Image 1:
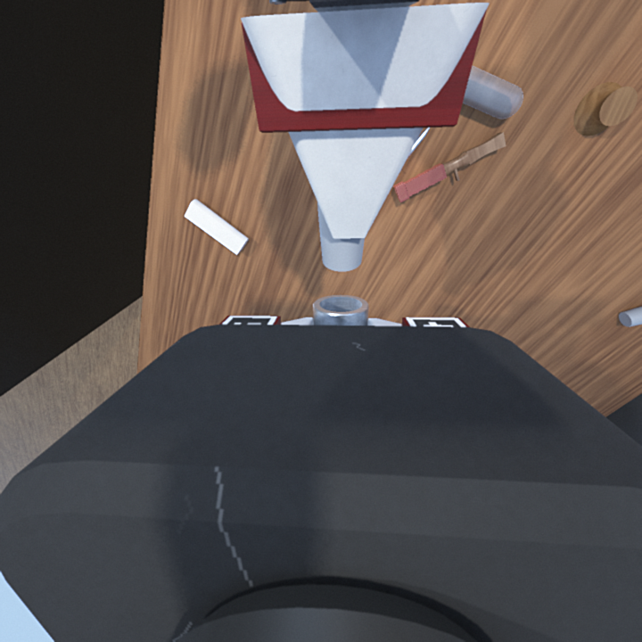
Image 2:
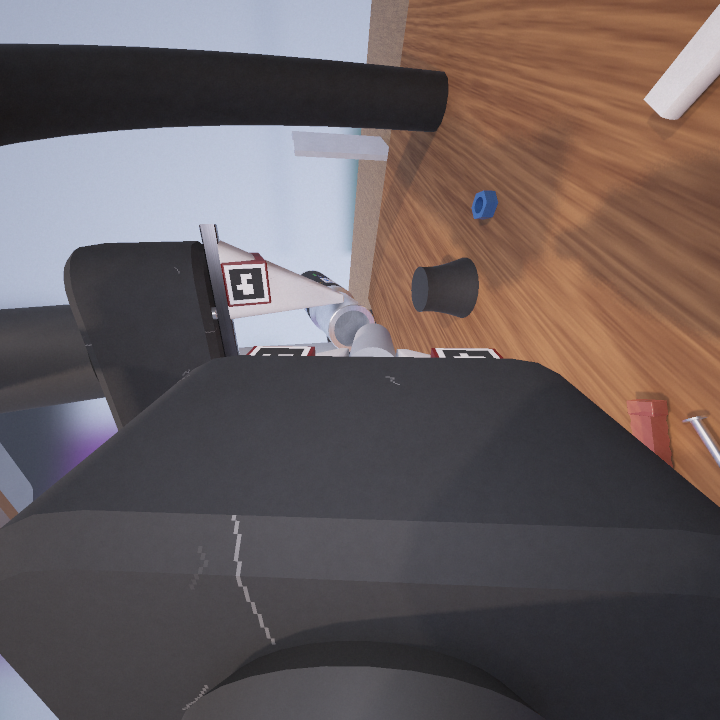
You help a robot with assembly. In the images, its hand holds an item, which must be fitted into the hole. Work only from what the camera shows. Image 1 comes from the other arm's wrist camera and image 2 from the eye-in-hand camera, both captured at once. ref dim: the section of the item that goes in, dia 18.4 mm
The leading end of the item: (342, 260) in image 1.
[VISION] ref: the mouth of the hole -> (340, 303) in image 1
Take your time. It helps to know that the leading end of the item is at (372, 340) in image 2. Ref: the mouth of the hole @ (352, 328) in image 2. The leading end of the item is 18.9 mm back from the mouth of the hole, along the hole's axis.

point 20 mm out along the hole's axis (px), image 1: (341, 259)
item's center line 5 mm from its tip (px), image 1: (342, 249)
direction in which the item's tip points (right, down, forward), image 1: [0.04, 0.70, 0.71]
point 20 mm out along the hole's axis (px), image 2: (365, 342)
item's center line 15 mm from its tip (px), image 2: (372, 353)
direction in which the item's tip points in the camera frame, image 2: [0.04, -0.41, 0.91]
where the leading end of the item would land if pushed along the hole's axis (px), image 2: (359, 328)
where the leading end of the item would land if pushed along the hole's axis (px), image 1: (341, 300)
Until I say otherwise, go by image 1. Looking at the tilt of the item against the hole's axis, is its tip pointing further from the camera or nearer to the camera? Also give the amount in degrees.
further, 21°
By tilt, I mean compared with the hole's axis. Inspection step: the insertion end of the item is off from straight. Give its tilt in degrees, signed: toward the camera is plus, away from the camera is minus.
-21°
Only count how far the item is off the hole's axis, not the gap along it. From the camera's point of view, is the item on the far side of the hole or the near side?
The far side
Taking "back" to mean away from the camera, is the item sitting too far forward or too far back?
too far back
